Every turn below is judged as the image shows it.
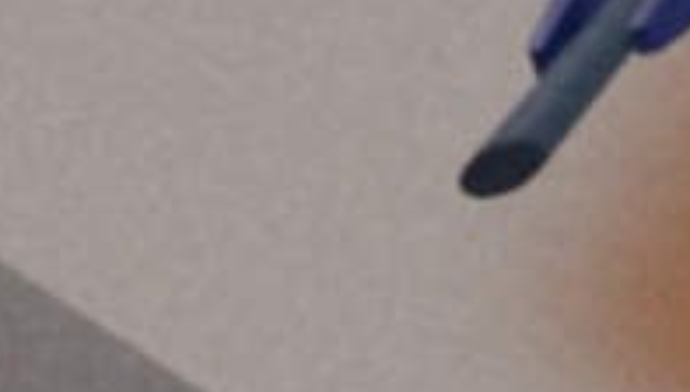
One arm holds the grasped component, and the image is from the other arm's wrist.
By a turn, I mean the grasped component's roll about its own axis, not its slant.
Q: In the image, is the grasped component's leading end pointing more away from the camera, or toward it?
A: Toward
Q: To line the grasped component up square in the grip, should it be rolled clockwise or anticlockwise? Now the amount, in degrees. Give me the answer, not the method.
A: Clockwise, 16°
